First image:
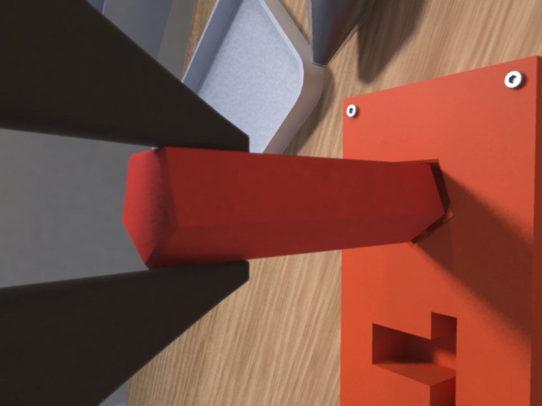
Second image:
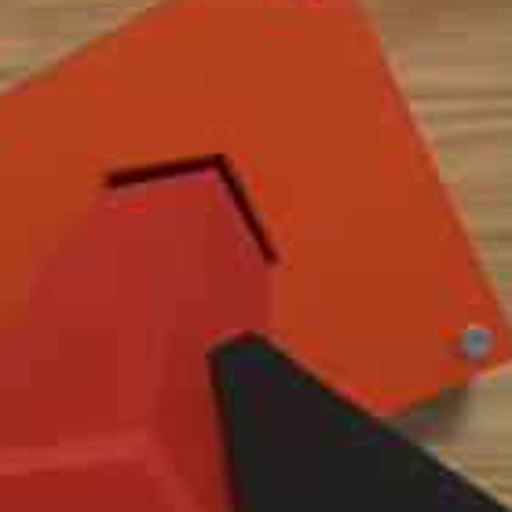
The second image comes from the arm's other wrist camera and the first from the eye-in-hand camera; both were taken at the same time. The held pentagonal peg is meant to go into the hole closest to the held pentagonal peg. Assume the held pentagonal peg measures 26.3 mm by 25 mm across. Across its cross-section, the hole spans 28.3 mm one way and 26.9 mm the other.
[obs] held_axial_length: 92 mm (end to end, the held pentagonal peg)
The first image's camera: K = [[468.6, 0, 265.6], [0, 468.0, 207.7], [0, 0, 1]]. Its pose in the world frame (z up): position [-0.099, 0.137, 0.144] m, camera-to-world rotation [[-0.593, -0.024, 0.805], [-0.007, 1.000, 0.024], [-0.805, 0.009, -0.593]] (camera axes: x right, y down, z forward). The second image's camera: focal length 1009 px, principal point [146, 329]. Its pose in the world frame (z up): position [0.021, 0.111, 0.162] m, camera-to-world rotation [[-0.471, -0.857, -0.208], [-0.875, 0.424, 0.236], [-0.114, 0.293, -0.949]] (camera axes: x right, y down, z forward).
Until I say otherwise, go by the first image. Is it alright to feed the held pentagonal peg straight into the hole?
Yes. It's lined up and straight, so guide it straight in.
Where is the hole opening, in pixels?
[412, 199]
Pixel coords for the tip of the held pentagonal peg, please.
[410, 200]
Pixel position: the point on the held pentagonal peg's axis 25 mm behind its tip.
[359, 201]
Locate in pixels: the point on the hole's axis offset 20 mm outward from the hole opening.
[372, 199]
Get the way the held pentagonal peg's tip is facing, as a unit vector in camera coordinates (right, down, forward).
[0.79, -0.02, 0.62]
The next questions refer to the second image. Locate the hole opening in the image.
[177, 247]
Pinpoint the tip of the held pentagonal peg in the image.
[176, 250]
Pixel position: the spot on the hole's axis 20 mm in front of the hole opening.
[164, 279]
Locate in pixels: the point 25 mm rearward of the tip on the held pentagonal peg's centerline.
[160, 300]
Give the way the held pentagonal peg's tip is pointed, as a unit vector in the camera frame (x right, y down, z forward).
[0.11, -0.32, 0.94]
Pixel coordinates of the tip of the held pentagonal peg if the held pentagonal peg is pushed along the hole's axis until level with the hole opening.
[177, 248]
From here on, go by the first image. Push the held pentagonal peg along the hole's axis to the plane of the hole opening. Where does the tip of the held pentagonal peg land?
[413, 200]
